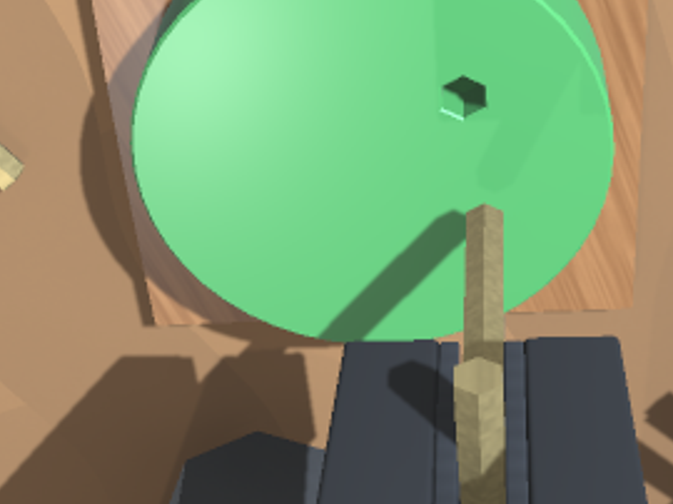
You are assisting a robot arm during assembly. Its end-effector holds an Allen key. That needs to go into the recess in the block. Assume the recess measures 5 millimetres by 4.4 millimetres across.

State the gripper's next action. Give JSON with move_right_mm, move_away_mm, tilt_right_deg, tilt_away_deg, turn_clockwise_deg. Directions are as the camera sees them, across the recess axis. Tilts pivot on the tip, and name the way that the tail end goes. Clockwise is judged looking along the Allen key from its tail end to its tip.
{"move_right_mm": -2.0, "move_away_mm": -12.2, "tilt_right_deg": 1, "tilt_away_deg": 0, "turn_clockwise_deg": 0}
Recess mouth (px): [463, 98]
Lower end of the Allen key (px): [484, 218]
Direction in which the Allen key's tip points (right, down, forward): [-0.07, -0.66, 0.74]
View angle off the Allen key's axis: 35.9 degrees
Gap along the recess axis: 4.4 mm
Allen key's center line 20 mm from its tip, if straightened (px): [489, 343]
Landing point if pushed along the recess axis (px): [484, 194]
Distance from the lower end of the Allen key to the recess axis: 12.3 mm
